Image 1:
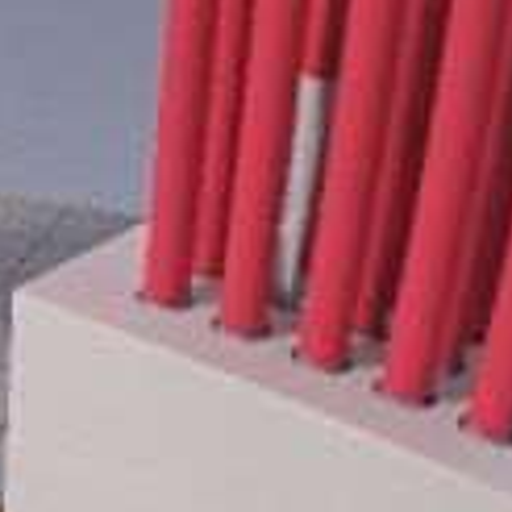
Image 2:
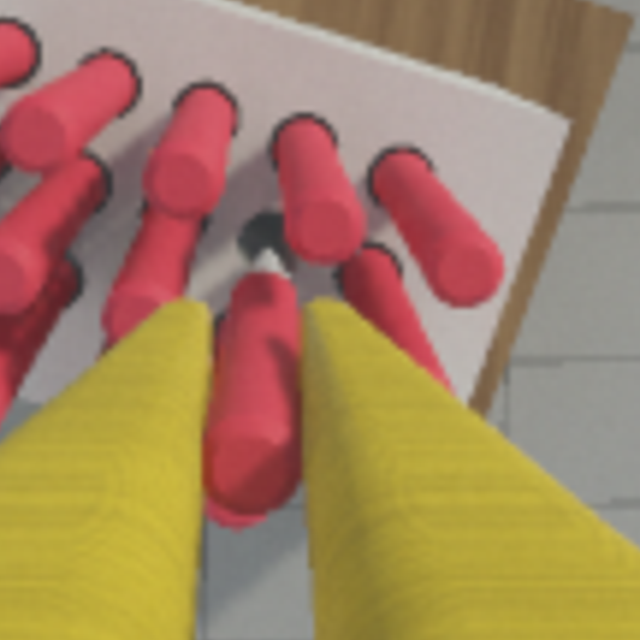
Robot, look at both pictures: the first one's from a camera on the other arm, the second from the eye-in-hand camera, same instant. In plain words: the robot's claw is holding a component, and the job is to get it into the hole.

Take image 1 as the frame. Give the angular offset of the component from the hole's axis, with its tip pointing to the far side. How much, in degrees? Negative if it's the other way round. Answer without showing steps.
2
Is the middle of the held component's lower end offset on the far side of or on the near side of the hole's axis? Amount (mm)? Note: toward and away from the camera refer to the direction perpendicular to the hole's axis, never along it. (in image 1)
0.7 mm to the far side
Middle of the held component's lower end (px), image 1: (288,291)
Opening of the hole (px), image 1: (283,299)
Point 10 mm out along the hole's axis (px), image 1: (293,233)
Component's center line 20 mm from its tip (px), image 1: (311,158)
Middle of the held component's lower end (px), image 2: (268,253)
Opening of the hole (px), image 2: (272,244)
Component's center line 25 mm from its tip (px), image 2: (264,289)
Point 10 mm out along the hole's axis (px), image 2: (273,260)
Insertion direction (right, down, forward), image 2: [0.00, -0.25, 0.97]
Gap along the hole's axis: 1.1 mm
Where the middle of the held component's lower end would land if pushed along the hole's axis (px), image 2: (267,251)
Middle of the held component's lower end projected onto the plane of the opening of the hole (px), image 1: (287,297)
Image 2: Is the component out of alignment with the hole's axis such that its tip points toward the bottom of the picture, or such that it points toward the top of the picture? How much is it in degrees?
2° down
